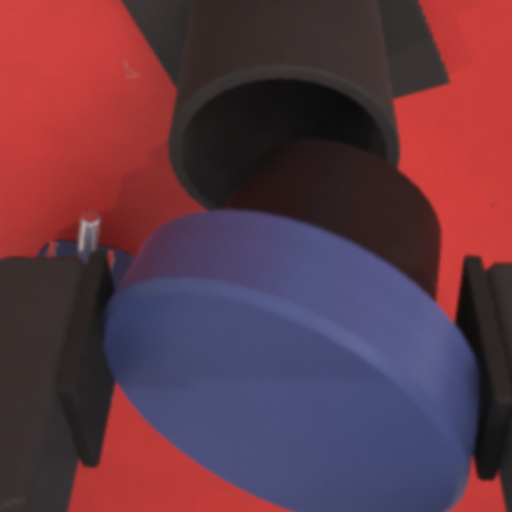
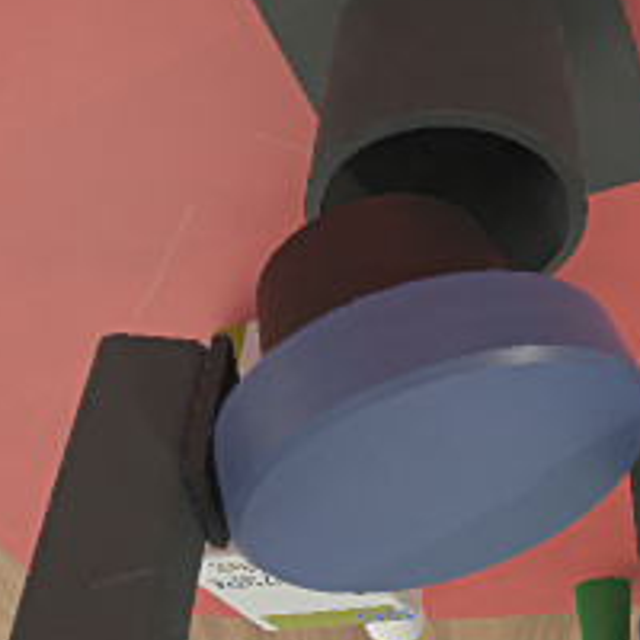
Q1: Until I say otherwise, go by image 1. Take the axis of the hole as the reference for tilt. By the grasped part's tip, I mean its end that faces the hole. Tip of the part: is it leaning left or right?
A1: Right.
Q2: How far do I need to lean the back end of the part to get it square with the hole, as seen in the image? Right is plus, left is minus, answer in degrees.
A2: 19°
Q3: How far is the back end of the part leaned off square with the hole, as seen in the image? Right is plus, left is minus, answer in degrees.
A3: -19°
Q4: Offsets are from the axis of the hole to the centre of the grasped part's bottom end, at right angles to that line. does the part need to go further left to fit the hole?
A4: yes
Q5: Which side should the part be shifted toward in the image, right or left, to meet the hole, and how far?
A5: Left, 8.2 mm
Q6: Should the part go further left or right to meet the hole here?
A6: left
